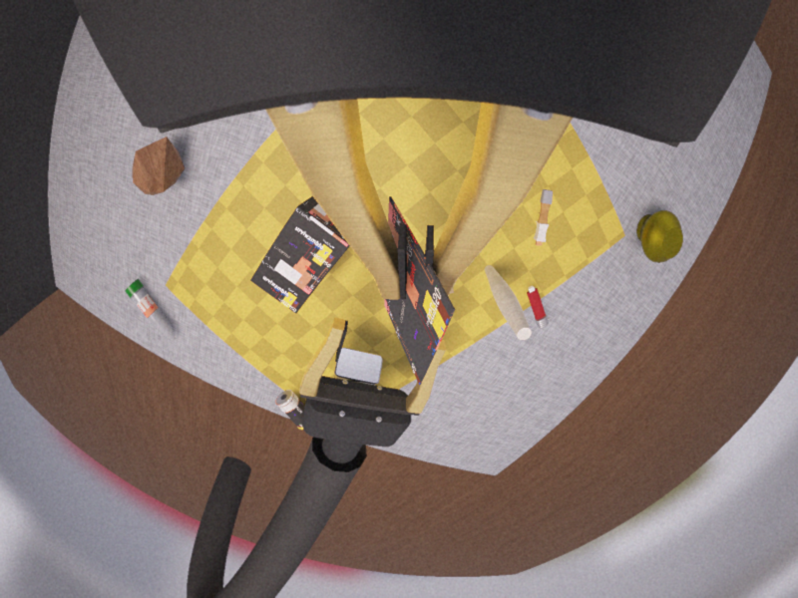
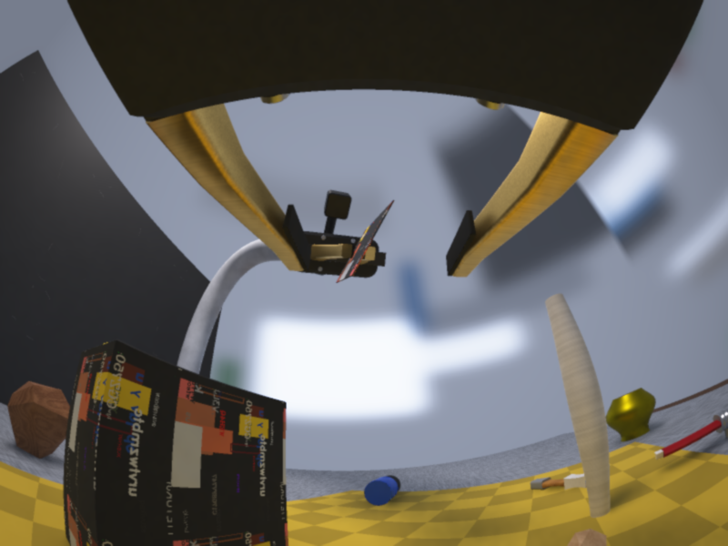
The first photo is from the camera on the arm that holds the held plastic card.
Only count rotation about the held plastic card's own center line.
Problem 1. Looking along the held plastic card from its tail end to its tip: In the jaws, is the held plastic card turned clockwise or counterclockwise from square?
Counterclockwise

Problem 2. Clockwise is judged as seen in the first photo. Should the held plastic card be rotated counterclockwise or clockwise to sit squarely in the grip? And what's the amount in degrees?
Clockwise, 25°

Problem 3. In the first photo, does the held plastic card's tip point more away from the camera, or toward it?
Away

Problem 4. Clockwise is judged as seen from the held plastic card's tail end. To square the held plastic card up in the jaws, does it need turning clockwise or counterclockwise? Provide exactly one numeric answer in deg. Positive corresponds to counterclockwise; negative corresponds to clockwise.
-25
